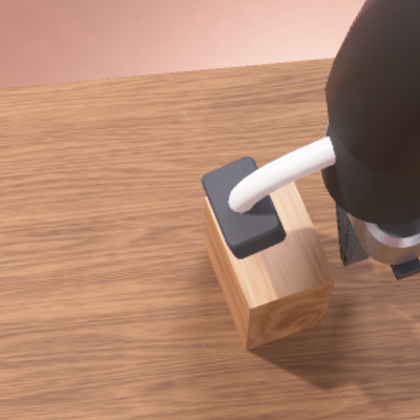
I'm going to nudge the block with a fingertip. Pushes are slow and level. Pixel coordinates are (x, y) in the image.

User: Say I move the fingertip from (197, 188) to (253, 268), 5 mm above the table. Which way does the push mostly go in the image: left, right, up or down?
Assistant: down

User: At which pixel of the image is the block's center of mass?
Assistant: (266, 262)

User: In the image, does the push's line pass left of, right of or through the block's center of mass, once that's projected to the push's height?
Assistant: Through it

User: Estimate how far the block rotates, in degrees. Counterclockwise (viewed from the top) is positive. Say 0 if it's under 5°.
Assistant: 0
